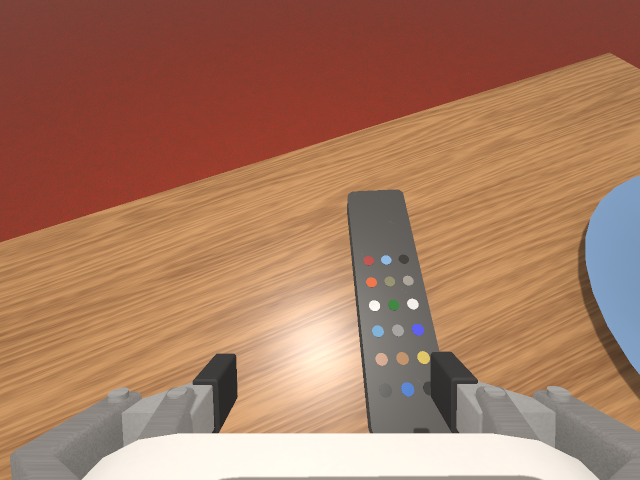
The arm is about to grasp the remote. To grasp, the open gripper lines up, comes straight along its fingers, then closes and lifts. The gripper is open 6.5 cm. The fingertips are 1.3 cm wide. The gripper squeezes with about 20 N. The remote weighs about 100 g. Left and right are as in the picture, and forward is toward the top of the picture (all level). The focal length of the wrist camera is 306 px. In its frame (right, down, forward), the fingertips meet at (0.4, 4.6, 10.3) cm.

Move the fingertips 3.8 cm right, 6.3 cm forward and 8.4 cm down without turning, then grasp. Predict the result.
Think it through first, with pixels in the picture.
Open fingertips: (339, 293) and (436, 292)
Their height above the table: 0.9 cm
Way in: clear.
The fingers overlap it by 1.5 cm from their tips.
Width at the pads: 4.3 cm
Once gripped, the pads press on it head-on.
Weight: about 100 g
Center of mass: (388, 292)
The pads can hold that.
Answer: It's held firmly, and lifts cleanly.
